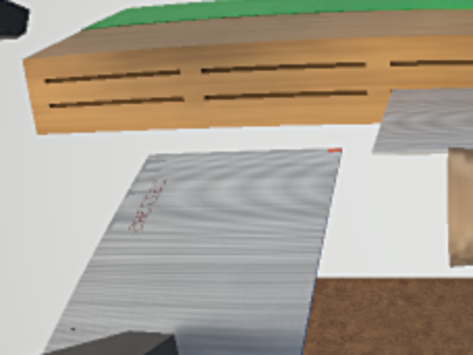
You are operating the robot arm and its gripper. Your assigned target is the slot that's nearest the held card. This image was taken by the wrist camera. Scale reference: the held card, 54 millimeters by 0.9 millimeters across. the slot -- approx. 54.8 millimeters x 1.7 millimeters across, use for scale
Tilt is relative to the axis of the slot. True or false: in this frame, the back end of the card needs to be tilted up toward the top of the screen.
True

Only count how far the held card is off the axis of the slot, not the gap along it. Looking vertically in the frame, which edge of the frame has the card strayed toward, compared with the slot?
The bottom edge

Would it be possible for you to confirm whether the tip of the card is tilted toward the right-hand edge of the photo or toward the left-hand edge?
It is tilted toward the left-hand edge.

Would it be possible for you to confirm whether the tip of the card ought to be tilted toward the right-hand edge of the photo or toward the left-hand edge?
It ought to be tilted toward the right-hand edge.
